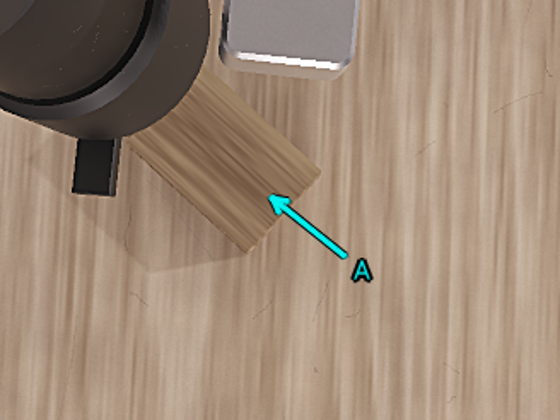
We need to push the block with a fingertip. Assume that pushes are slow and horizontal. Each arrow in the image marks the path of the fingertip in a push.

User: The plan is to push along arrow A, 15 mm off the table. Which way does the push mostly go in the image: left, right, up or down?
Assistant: left

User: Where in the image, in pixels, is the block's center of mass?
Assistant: (224, 159)

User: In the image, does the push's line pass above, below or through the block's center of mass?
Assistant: Through it

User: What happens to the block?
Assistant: It slides along with almost no turn.
